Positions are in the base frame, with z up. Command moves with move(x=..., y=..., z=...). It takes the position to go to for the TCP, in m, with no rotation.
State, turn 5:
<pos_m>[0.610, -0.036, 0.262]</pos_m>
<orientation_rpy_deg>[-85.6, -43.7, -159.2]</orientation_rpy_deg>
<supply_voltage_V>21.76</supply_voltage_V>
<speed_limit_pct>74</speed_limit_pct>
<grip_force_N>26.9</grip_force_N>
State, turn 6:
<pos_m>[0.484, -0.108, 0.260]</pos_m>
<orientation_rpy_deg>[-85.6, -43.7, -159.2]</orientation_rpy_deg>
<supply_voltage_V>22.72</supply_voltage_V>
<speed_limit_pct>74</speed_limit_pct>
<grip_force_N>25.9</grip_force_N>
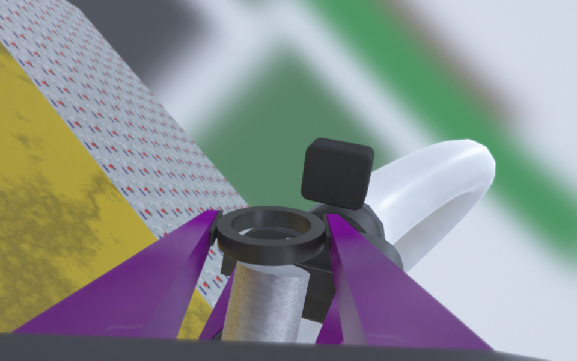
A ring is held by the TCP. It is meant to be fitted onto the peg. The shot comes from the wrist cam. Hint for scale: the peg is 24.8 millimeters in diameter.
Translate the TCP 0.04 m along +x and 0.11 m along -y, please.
move(x=0.524, y=-0.218, z=0.260)
